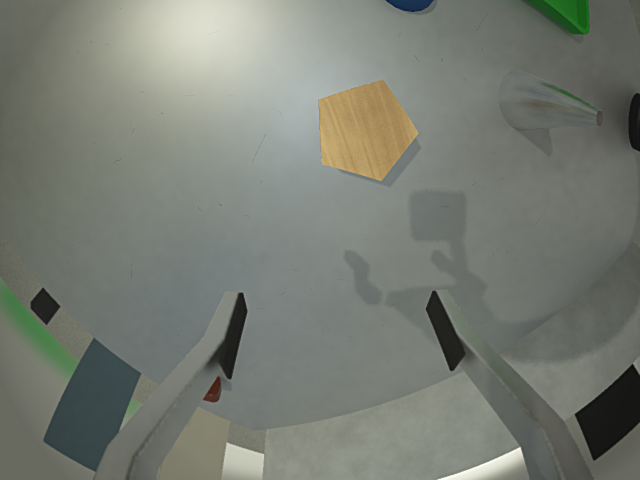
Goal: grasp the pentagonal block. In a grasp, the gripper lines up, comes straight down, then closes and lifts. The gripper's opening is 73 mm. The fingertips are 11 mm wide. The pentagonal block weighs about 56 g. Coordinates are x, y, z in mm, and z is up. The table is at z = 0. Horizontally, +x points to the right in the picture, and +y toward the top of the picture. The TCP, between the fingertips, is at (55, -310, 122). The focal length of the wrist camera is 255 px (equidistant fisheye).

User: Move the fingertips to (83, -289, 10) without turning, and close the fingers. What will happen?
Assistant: It slips out as the fingers close.

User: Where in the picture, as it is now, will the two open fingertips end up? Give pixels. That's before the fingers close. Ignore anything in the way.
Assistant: (317, 165) and (413, 170)

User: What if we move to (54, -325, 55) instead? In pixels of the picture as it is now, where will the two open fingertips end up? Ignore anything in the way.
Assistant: (271, 241) and (385, 242)

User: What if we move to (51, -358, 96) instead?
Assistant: (264, 327) and (387, 326)

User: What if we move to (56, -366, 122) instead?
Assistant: (269, 372) and (401, 369)

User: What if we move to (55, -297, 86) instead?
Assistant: (257, 226) and (409, 228)

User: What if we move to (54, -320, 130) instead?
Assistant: (245, 333) and (426, 330)

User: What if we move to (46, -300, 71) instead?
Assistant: (247, 219) and (384, 220)

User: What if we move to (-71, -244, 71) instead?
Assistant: (76, 147) and (159, 125)

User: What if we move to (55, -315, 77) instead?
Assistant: (266, 248) and (399, 248)
